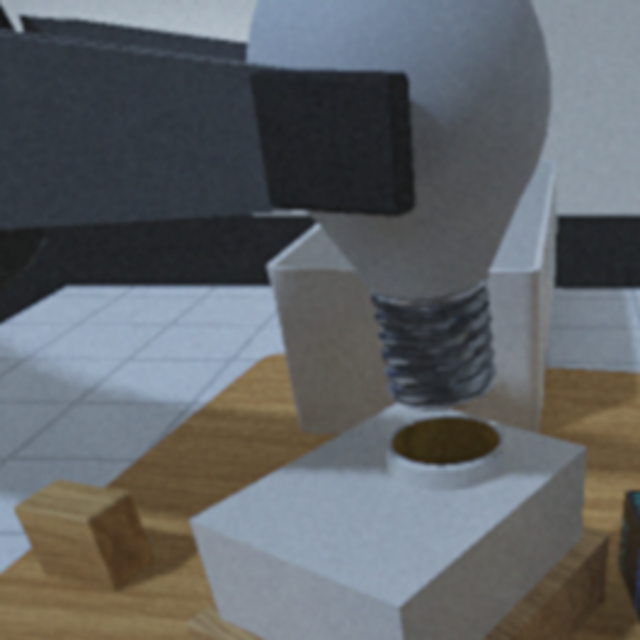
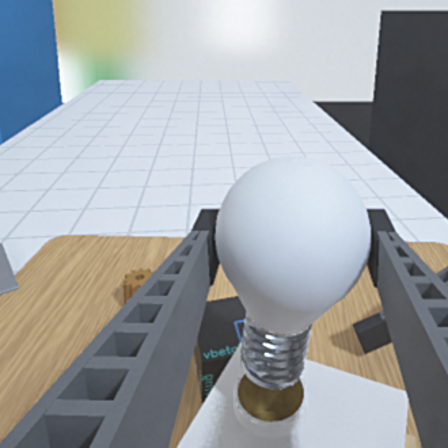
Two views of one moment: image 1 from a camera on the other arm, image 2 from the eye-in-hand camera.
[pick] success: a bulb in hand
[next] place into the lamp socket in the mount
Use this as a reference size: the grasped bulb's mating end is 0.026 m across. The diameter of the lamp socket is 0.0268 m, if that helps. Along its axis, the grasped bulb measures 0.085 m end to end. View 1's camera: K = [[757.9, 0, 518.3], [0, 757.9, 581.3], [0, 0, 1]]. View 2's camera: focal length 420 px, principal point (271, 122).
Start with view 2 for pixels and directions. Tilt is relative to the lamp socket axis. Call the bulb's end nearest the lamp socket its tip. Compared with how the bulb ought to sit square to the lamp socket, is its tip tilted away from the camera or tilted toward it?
Away from the camera

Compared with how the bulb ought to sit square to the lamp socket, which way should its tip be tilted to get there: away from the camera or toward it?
Toward it

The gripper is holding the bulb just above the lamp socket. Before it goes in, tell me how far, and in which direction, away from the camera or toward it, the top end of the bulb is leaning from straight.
2 degrees, toward the camera

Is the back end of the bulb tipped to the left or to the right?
right

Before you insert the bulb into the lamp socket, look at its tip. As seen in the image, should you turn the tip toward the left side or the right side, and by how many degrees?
The right side, 6 degrees

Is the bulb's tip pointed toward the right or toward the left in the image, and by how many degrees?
Toward the left, 6°
